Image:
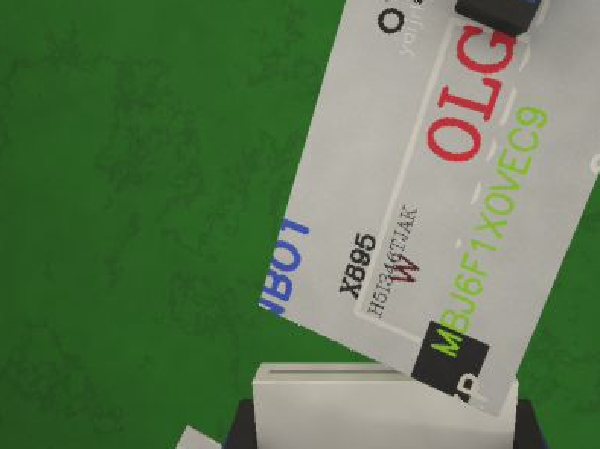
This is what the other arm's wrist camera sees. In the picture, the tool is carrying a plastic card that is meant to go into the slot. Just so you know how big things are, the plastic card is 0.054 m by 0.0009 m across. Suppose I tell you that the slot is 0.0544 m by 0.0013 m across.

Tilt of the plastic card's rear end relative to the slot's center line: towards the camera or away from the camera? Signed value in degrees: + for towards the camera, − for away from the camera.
-3
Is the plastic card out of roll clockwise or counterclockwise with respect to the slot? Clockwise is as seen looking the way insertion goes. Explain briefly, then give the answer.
Across its leading end, its midline runs from [264, 307] to [490, 413]
Matched to the slot, that would run from [249, 322] to [485, 390]
So it's rolled about 16° clockwise
Answer: Clockwise
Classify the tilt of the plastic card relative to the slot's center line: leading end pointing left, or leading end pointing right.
Left
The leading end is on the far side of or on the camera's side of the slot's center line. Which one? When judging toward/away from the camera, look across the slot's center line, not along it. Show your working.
Leading end at [369, 357], slot at [385, 371]
Gap along the axis ≈ 9.5 mm
Pushed straight in, it lands at [370, 396]
Its miss has a component of 24.7 px towards the camera
Scale that way ≈ 3.17 px/mm
Offset = 24.7 / 3.17 = 7.8 mm
Answer: Camera's side
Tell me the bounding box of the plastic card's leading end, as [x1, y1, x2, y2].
[263, 307, 490, 415]
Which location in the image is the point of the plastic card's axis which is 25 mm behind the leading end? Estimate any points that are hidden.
[407, 246]
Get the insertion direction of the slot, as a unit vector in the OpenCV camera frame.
[0.00, 0.98, 0.21]
